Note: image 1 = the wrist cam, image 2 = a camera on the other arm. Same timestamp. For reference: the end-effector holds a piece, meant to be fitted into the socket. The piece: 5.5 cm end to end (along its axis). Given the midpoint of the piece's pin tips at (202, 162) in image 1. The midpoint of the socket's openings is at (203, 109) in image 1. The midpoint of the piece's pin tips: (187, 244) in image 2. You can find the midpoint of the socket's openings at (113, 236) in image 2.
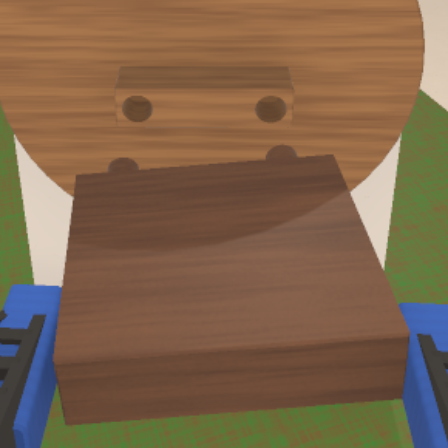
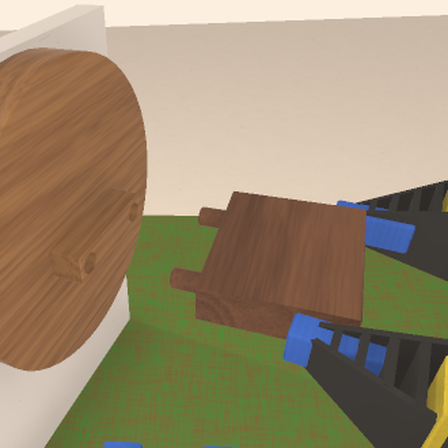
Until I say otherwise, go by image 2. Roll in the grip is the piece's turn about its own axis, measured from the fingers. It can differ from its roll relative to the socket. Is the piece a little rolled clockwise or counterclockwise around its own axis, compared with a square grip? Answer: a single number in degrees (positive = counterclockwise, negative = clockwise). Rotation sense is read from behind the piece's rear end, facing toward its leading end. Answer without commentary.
2

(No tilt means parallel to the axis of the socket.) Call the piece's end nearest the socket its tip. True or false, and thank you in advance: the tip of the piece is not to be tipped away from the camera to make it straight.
False

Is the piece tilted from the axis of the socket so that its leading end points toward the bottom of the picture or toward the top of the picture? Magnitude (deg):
3° down

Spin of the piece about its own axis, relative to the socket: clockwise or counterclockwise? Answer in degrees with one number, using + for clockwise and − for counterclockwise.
-2

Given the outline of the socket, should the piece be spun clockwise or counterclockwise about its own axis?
clockwise

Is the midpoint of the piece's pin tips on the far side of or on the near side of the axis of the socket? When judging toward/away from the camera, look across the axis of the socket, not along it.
near side

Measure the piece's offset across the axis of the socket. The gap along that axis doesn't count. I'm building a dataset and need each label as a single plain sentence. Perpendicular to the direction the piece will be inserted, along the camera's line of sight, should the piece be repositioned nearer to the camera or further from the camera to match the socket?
It should be repositioned further from the camera.
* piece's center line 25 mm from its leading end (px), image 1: (213, 242)
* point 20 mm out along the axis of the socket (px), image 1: (203, 154)
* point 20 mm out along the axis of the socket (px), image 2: (162, 248)
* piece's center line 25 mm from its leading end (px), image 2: (261, 257)
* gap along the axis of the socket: 29.5 mm
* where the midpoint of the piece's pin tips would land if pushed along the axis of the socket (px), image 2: (112, 226)
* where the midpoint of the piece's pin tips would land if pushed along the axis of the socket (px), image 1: (202, 94)
